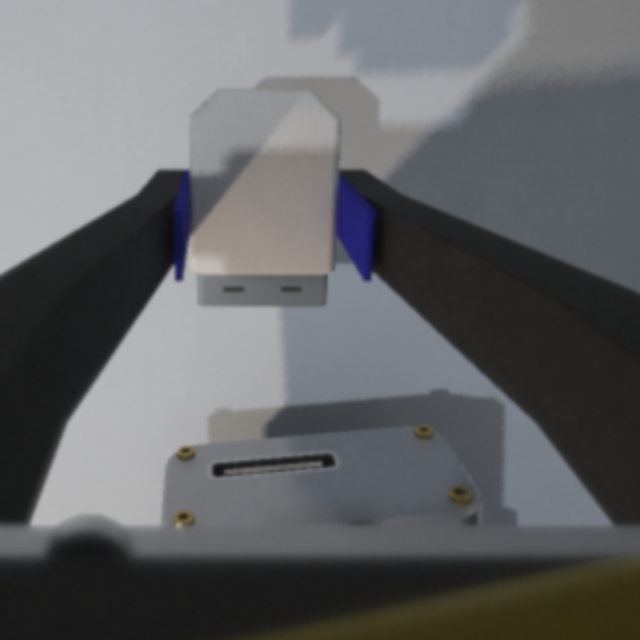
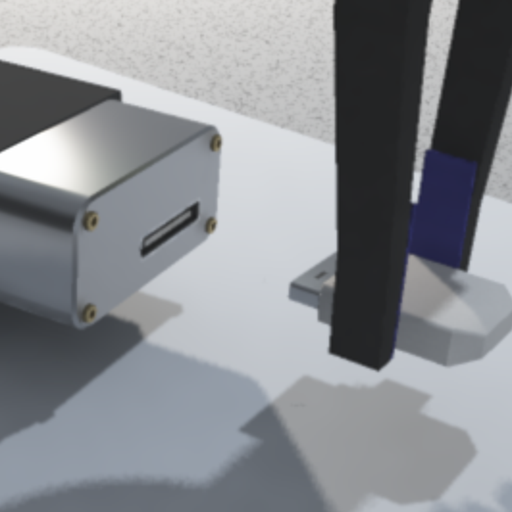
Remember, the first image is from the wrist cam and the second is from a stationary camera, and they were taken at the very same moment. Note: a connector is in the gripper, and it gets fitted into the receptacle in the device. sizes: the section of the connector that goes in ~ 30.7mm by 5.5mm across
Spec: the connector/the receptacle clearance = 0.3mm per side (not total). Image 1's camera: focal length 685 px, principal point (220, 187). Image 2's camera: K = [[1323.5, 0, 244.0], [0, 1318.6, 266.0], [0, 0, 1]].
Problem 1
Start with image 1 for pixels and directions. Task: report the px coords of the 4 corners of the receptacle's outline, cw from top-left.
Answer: (211, 463), (332, 452), (337, 466), (211, 478)
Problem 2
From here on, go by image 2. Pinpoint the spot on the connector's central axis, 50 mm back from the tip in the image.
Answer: (497, 331)
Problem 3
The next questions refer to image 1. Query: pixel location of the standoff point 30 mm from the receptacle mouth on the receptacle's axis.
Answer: (265, 356)
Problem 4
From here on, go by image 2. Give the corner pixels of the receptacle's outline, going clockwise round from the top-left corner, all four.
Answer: (141, 239), (199, 199), (198, 218), (140, 259)
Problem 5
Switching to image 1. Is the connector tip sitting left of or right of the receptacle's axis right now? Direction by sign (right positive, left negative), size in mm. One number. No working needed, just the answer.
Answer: 0
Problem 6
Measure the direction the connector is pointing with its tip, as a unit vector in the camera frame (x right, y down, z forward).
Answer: [0.00, 0.98, 0.21]
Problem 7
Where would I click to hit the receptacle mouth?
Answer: (273, 465)
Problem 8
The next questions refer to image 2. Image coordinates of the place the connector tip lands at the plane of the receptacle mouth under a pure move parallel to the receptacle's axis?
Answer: (171, 228)
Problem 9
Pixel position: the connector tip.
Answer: (318, 271)
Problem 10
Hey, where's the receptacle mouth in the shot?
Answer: (171, 228)
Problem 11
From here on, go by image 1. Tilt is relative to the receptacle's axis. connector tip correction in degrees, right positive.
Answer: 5
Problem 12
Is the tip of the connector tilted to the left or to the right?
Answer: The tip is tilted to the left.
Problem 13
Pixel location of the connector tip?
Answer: (261, 302)
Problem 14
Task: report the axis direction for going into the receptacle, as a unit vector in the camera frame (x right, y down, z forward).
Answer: [0.08, 0.97, 0.21]
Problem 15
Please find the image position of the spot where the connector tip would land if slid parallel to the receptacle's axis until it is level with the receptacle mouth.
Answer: (273, 465)
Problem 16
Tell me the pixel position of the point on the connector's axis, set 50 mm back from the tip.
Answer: (264, 91)
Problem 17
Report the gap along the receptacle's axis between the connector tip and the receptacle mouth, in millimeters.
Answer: 44 mm
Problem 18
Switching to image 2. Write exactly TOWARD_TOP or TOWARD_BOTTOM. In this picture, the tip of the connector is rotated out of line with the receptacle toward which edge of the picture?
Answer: TOWARD_TOP
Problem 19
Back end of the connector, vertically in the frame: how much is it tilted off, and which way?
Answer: 2°, down
